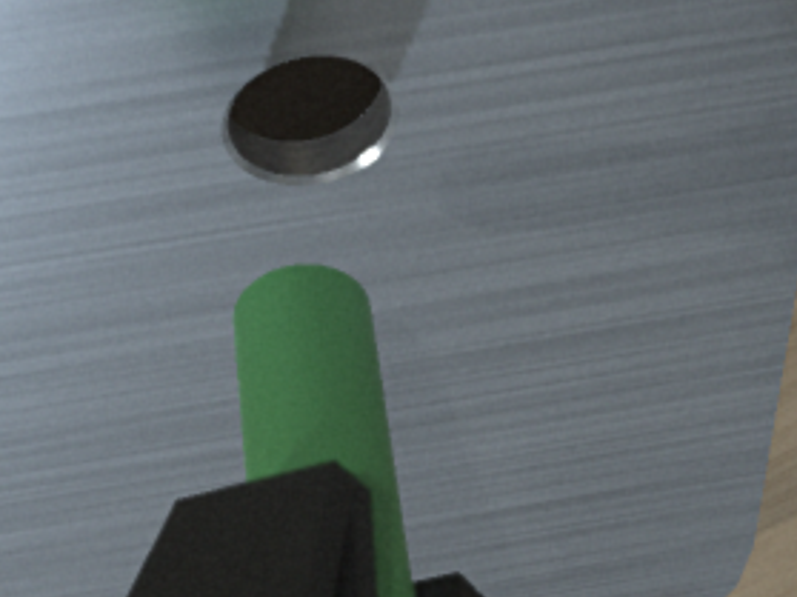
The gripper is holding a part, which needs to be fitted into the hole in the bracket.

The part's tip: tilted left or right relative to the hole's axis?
Right

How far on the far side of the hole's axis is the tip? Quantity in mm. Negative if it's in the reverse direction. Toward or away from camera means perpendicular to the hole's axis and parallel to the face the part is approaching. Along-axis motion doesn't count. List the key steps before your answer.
Tip at [302, 315], hole at [311, 122]
Gap along the axis ≈ 11.3 mm
Pushed straight in, it lands at [272, 167]
Its miss has a component of 36.5 px away from the camera
Scale that way ≈ 12.26 px/mm
Offset = 36.5 / 12.26 = 3.0 mm
=> 3.0

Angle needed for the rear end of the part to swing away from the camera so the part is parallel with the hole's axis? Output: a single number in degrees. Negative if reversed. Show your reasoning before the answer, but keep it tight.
Tip at [302, 315]
10 mm back along its center line: [317, 449]
If it were straight, that would be at [331, 462]
The difference has a component of 14.0 px towards the camera
At about 11.51 px/mm, that's 14.0 / 11.51 = 1.2 mm
Its rear end leans asin(1.2 / 10) = 7° that way, so its tip points away from the camera
=> 7
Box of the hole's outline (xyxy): [228, 60, 392, 180]
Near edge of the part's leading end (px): [291, 265]
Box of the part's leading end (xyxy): [233, 264, 370, 365]
